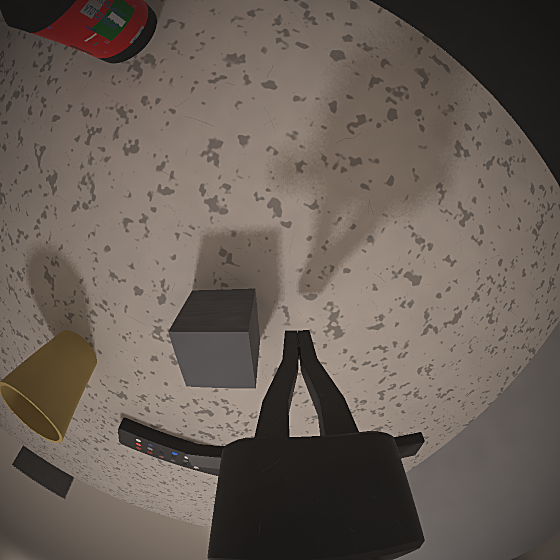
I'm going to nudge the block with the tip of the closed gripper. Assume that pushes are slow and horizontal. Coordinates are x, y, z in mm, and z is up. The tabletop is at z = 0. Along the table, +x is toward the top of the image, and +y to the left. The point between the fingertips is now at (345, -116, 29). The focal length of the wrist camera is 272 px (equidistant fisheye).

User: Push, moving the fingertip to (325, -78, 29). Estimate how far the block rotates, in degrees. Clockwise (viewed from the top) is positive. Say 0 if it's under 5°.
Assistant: 29

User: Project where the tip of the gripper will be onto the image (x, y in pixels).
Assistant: (241, 358)

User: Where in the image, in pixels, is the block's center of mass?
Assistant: (220, 336)

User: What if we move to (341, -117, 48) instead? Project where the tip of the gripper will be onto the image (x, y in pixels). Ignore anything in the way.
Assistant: (299, 360)

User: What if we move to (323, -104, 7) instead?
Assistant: (278, 342)

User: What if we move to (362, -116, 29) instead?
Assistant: (297, 316)

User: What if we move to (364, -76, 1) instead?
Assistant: (239, 292)

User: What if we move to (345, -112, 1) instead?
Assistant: (288, 314)
